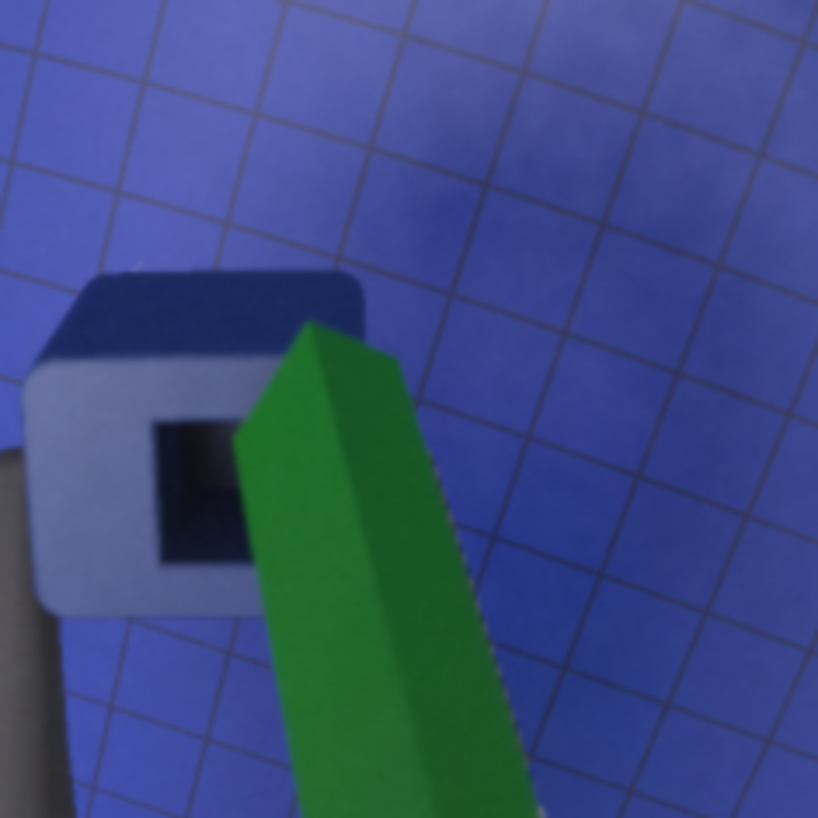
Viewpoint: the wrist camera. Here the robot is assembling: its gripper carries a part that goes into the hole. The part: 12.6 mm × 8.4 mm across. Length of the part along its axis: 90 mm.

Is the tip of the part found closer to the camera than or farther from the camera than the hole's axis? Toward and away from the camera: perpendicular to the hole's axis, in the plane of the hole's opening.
Closer
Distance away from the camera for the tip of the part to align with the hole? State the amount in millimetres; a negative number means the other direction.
11
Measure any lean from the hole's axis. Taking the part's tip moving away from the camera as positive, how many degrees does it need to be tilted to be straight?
15.2°
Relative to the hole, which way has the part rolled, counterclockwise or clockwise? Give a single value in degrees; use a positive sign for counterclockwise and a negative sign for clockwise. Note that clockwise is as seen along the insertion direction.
-29.2
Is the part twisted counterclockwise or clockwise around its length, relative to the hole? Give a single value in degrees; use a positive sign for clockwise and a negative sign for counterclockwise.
29.2
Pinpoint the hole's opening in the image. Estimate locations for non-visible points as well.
[208, 494]
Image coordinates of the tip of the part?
[314, 396]
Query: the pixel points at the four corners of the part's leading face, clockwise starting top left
[307, 318], [397, 355], [320, 469], [232, 436]
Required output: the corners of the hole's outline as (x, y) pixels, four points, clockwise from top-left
[153, 422], [258, 421], [261, 564], [160, 565]
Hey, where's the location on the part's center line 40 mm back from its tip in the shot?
[397, 736]
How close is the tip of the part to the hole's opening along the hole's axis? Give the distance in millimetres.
2 mm
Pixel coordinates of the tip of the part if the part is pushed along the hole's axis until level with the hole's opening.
[315, 388]
